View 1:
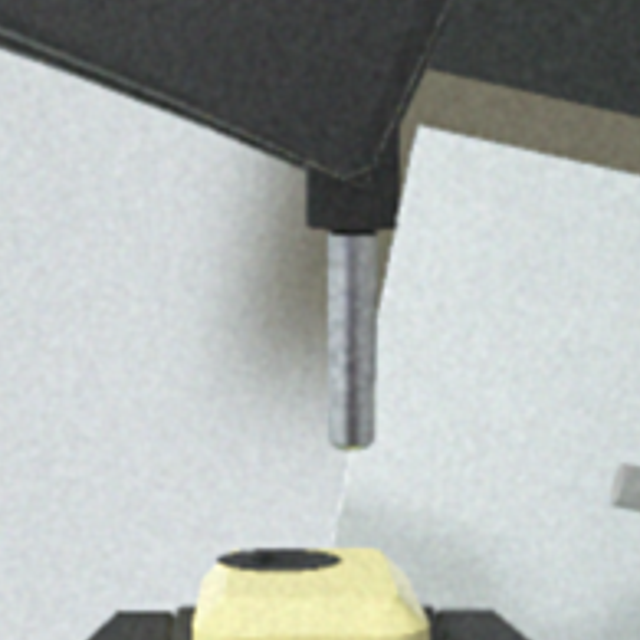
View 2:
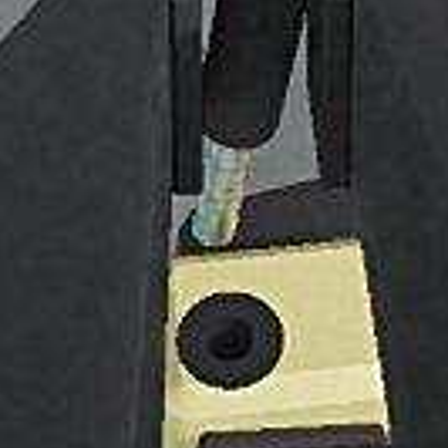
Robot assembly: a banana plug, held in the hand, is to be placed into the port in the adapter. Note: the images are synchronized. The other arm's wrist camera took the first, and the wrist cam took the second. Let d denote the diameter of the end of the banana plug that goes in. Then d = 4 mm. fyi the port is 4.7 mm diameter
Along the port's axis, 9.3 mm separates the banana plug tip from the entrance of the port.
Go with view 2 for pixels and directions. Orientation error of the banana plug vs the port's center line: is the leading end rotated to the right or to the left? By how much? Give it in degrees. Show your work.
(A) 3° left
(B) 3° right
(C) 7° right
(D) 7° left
Leading end at (212, 232)
30 mm back along its center line: (257, 25)
If it were straight, that would be at (209, 24)
The difference has a component of 47.8 px to the right
At about 12.19 px/mm, that's 47.8 / 12.19 = 3.9 mm
Its back end leans asin(3.9 / 30) = 7° that way, so its leading end points to the left
Answer: D
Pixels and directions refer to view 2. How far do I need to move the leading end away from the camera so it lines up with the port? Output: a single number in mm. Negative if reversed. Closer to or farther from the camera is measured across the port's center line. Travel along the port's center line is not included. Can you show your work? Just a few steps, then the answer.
View 2: leading end at (212, 232), port at (230, 339)
View 1: leading end at (351, 446), port at (279, 560)
Let g be the gap along the axis, d the offset away from view 2's camera, and s the offset to the right in view 2
s ≈ -1.6 mm
In view 2 it looks 9.7 mm out along the axis: 0.5 g + 0.87 d + 0.01 s = 9.7
In view 1 it looks 9.4 mm out along the axis: 0.98 g - 0.01 d - 0.19 s = 9.4
Solving: g = 9.3 mm, d = 5.8 mm
Answer: -5.8
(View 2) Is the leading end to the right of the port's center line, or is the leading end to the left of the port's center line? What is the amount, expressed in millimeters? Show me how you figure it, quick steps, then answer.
Leading end at (212, 232), port at (230, 339)
Gap along the axis ≈ 9.3 mm
Pushed straight in, it lands at (213, 285)
Its miss has a component of 16.3 px to the left
Scale that way ≈ 10.26 px/mm
Offset = 16.3 / 10.26 = 1.6 mm
Answer: 1.6 mm left
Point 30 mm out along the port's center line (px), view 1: (278, 189)
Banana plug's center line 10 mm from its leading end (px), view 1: (352, 326)
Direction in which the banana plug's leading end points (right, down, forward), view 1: [0.00, 0.95, 0.30]
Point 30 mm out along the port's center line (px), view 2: (229, 151)
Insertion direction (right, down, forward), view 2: [-0.03, 0.74, 0.67]
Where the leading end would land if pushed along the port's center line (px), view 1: (351, 557)
